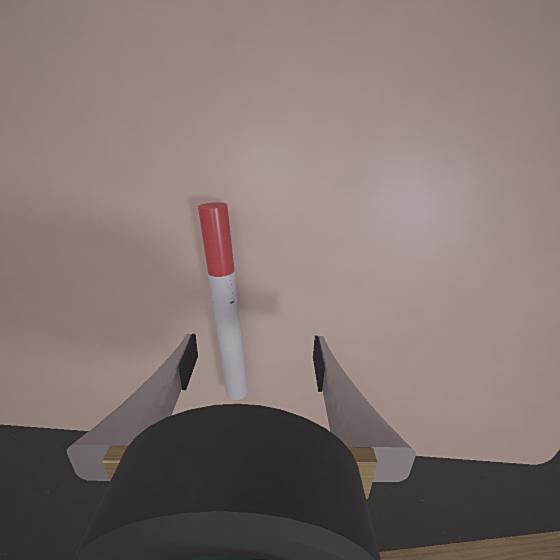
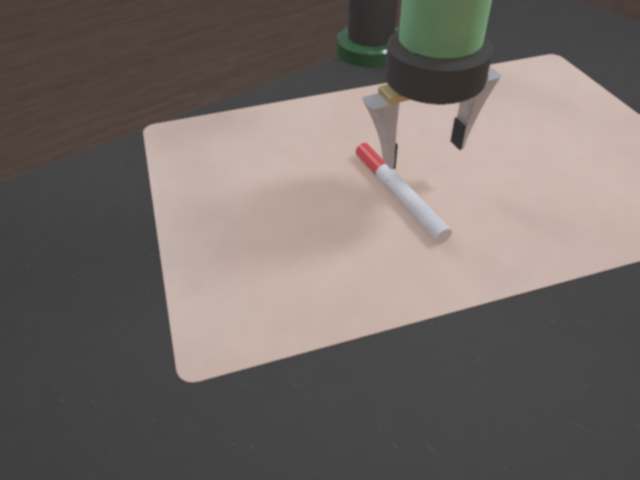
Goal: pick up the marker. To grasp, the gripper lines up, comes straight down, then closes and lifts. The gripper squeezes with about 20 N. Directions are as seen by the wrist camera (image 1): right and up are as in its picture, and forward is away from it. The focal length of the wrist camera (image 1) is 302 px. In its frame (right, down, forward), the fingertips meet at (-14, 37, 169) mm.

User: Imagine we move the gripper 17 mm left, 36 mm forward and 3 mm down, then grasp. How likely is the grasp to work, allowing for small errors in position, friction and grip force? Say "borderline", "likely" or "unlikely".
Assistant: borderline
